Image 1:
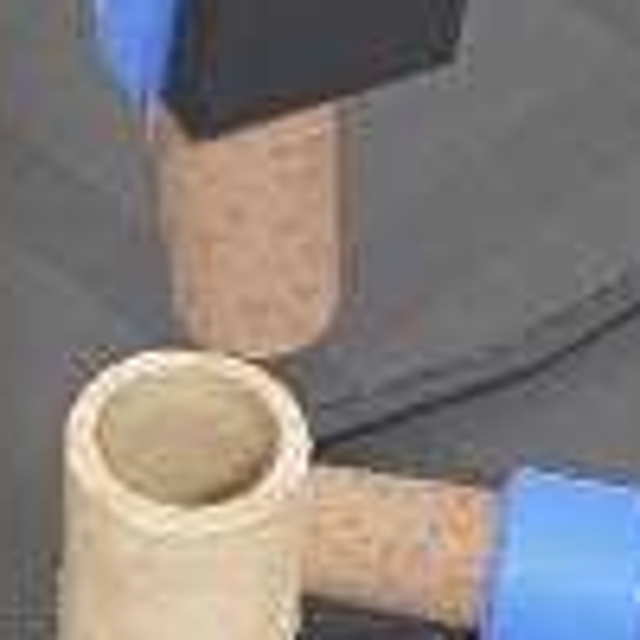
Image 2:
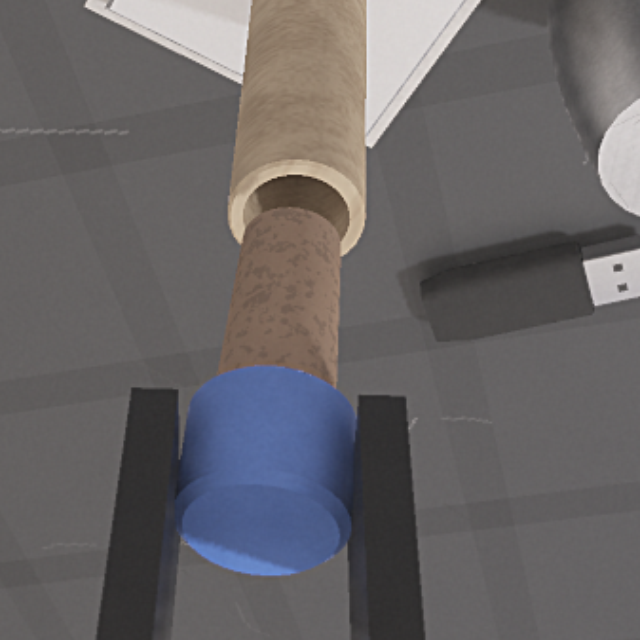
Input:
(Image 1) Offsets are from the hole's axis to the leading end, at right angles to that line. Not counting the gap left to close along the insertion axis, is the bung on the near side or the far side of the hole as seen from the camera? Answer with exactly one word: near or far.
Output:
far
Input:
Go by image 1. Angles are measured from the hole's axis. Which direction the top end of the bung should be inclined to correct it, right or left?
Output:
It should be inclined to the right.
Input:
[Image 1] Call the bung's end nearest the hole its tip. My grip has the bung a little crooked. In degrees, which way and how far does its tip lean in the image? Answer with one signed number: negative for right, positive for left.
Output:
-5°
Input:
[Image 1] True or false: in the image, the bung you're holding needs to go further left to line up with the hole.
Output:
True
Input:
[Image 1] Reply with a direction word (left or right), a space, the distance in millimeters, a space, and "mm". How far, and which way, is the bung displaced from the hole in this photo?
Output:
right 3.9 mm
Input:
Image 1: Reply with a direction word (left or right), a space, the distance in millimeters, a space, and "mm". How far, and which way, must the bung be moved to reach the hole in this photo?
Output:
left 3.9 mm
